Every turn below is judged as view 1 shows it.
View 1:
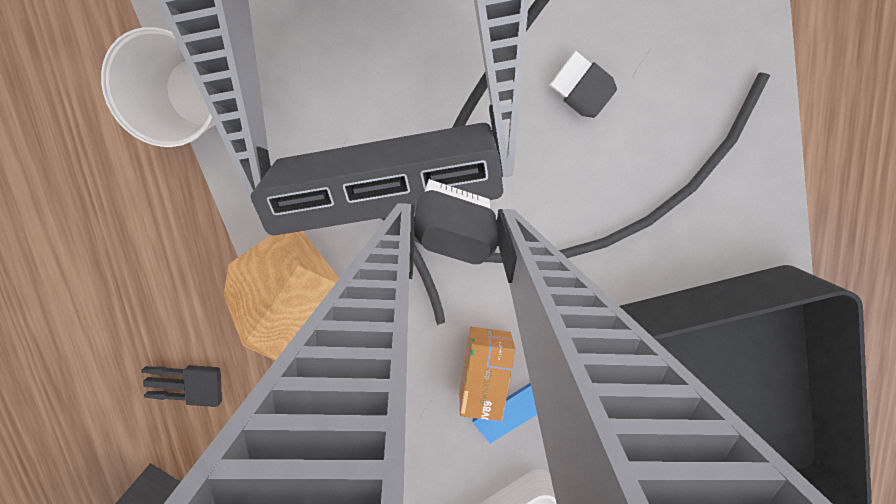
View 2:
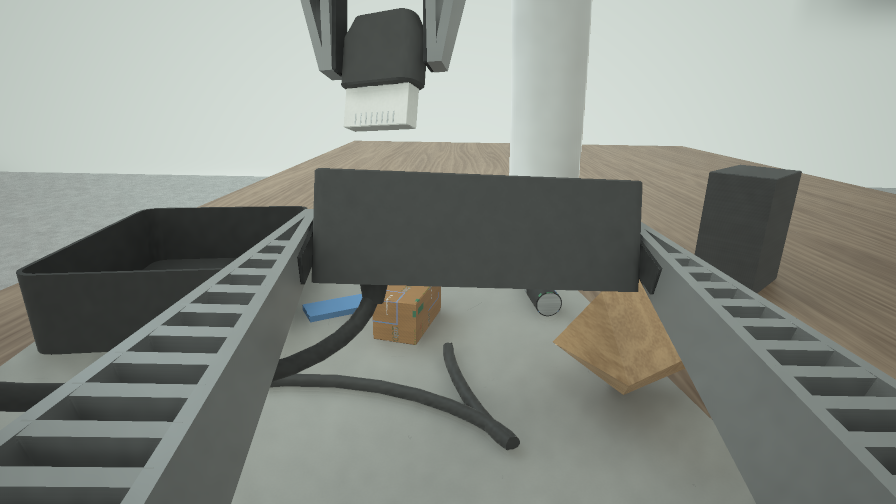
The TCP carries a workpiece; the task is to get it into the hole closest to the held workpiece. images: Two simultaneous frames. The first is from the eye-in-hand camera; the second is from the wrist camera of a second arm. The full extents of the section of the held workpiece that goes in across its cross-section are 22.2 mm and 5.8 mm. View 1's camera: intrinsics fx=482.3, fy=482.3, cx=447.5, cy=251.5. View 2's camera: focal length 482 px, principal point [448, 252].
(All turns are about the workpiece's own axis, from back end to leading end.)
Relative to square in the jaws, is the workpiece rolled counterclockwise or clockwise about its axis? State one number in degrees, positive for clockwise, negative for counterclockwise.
14
